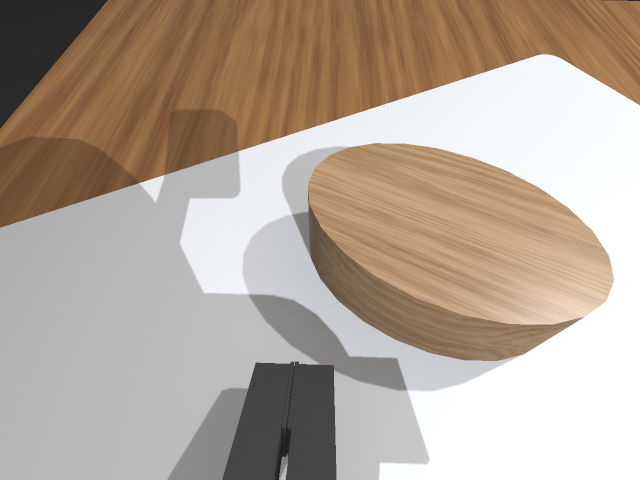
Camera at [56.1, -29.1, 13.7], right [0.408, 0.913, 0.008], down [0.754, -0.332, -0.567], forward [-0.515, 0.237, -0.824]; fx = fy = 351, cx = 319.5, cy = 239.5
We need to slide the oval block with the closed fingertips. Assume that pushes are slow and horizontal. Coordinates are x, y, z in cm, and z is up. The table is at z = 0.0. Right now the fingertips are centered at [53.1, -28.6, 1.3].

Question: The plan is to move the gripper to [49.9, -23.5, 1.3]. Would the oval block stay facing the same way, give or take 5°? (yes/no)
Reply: no
